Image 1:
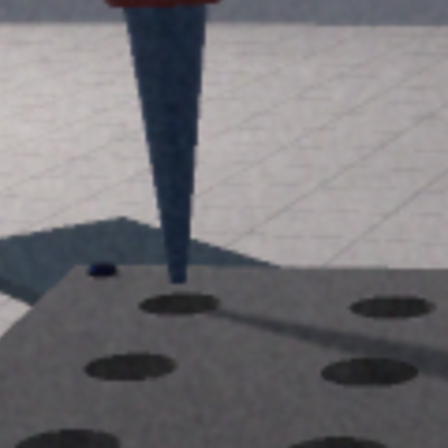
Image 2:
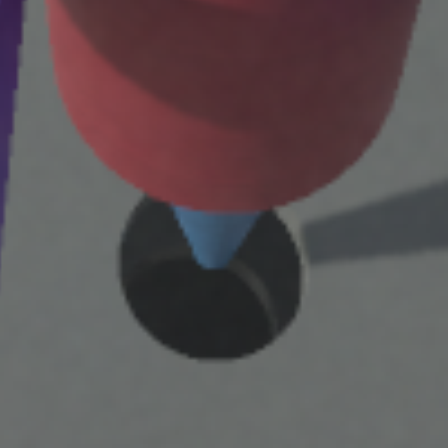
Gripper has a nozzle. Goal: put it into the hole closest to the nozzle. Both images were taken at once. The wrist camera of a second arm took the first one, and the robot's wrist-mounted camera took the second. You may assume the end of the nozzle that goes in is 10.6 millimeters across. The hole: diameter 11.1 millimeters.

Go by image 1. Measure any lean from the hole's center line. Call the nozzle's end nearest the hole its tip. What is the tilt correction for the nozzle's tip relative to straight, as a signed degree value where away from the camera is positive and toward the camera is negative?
+3°
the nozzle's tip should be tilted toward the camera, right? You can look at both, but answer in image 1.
no
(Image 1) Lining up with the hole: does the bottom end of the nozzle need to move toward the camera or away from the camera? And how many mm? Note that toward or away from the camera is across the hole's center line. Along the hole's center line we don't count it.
Toward, 0.2 mm
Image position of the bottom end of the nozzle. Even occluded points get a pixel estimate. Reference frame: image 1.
(178, 282)
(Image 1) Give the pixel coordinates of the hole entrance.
(180, 304)
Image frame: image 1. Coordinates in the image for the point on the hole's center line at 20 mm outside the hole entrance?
(173, 152)
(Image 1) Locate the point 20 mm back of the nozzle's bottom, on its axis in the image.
(171, 127)
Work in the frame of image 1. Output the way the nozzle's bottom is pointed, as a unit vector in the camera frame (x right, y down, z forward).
[0.05, 0.97, 0.25]
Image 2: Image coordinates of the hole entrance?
(213, 262)
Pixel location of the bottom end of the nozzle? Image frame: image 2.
(213, 250)
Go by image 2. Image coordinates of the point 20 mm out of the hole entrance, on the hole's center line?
(241, 172)
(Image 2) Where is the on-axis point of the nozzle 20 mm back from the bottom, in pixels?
(220, 146)
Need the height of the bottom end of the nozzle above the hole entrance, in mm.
2.9 mm
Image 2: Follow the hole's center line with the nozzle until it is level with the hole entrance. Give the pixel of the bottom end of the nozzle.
(210, 262)
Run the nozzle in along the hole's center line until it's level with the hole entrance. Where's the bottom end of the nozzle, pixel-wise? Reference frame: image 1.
(179, 303)
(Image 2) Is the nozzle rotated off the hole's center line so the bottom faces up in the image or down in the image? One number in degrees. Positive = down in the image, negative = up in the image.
2
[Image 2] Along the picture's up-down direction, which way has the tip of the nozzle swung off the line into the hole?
Downward
